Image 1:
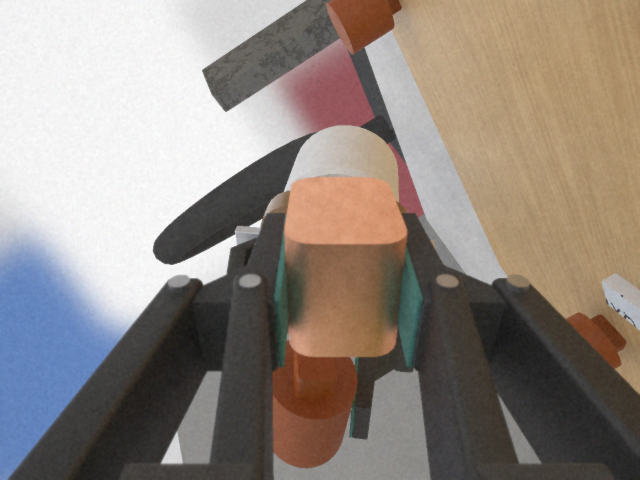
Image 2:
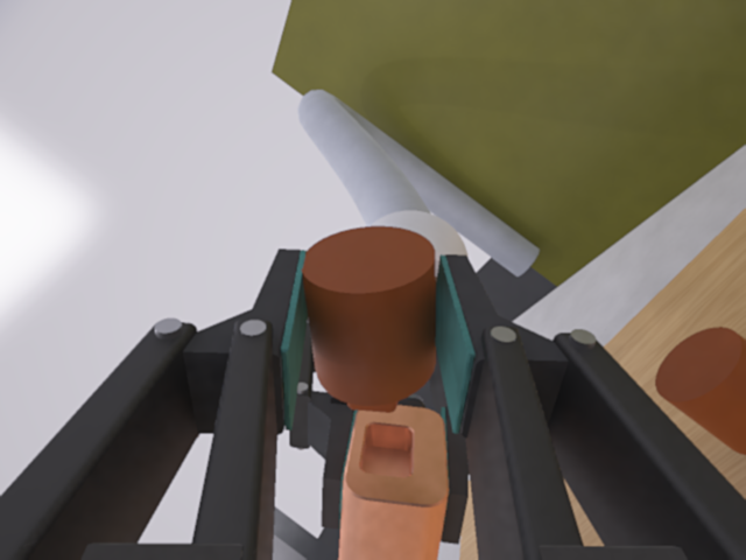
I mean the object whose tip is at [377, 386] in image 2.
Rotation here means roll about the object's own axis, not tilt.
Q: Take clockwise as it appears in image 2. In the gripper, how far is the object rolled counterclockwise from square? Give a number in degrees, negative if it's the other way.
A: -12

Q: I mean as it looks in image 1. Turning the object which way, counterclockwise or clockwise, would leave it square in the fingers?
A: Clockwise
